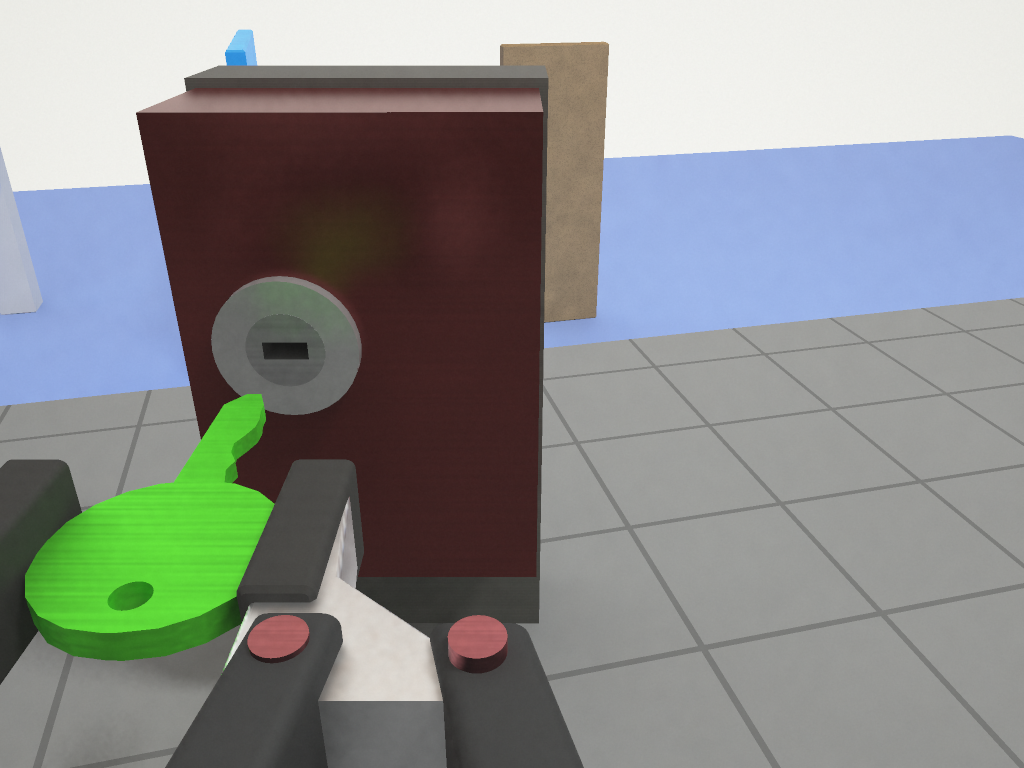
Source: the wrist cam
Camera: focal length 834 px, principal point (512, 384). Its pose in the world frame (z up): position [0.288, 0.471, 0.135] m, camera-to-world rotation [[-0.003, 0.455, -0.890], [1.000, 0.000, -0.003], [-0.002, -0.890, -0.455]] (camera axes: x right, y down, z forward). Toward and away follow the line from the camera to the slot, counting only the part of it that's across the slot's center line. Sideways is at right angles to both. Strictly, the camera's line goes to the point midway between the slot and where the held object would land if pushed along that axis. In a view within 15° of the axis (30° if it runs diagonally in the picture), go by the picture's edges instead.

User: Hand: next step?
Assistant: It's lined up and straight, so push it straight in.
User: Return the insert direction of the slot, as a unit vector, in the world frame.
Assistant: [-1.00, 0.00, 0.00]
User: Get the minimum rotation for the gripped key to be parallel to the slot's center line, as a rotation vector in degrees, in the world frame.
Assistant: [0, 0, 0]
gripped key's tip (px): (255, 401)
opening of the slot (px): (285, 350)
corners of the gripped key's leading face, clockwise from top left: (247, 394), (261, 394), (263, 408), (249, 408)
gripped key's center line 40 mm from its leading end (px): (139, 601)
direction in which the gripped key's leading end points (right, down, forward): [0.00, -0.46, 0.89]
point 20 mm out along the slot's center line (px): (249, 413)
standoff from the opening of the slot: 17 mm
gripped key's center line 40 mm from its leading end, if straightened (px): (139, 600)
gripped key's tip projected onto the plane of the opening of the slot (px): (285, 349)
